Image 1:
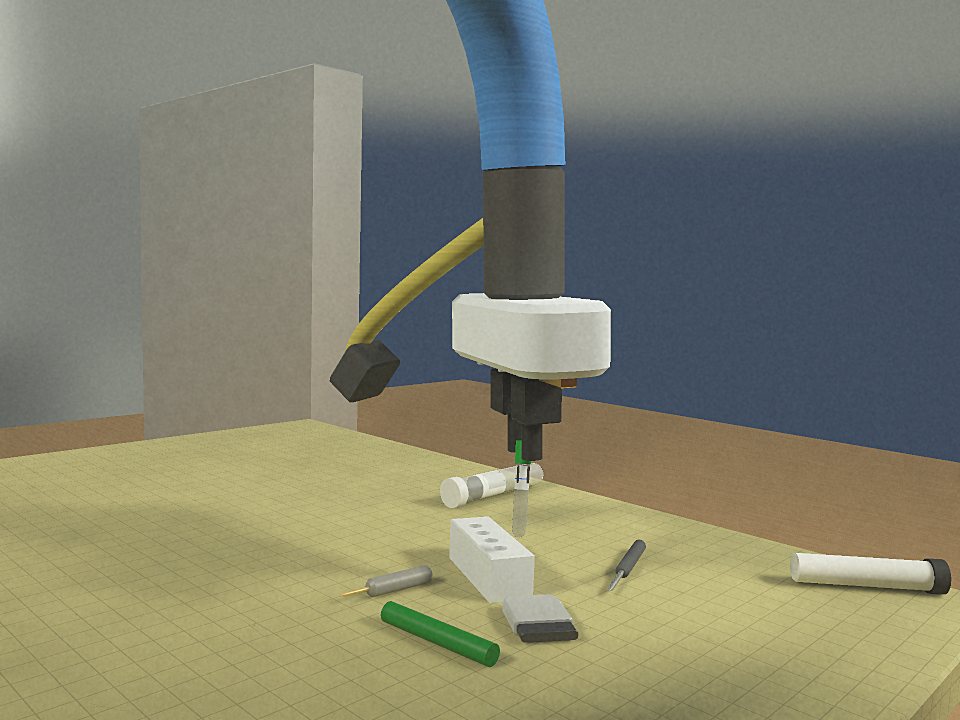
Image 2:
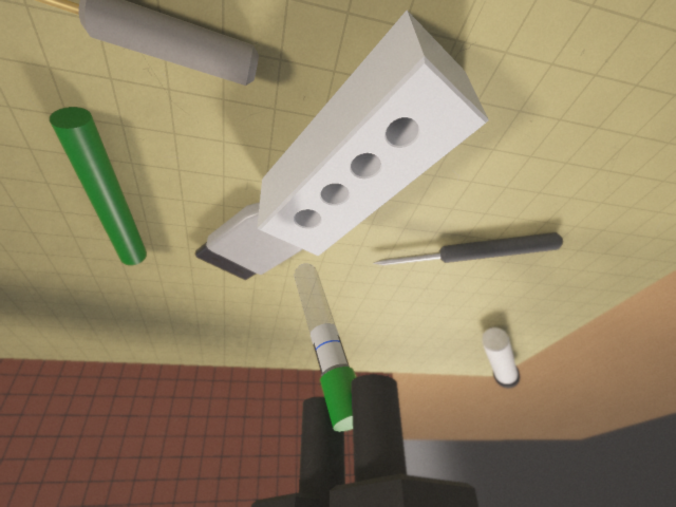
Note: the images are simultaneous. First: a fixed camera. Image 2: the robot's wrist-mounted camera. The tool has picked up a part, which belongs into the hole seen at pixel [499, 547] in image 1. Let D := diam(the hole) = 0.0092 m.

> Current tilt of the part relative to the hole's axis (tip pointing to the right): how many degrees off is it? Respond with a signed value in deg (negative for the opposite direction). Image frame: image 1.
-1.4

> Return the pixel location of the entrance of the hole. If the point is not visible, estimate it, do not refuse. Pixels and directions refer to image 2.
[307, 219]

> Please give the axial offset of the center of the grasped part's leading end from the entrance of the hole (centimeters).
1.0 cm

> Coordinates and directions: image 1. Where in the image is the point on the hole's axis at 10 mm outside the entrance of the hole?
[499, 531]

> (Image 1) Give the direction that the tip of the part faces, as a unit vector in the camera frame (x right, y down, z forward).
[-0.07, 0.99, -0.14]

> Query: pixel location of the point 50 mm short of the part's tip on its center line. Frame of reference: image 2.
[344, 397]

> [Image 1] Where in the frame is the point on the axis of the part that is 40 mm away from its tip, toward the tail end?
[522, 469]

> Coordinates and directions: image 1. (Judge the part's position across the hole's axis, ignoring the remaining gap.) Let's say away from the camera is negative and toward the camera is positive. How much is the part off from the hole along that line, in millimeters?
+9 mm

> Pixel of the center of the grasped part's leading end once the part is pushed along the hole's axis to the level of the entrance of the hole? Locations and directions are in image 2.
[303, 244]

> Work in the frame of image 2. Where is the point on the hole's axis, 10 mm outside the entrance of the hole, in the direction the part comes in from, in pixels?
[307, 241]

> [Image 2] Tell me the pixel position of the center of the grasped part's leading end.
[303, 266]

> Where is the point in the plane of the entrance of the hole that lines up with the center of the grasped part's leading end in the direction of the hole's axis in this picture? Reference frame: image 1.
[517, 553]

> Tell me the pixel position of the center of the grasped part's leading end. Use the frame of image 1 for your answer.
[518, 537]

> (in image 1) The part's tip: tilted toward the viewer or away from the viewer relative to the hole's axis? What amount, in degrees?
toward, 14.8°

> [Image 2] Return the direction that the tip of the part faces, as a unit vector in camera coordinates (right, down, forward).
[-0.28, -0.71, 0.64]
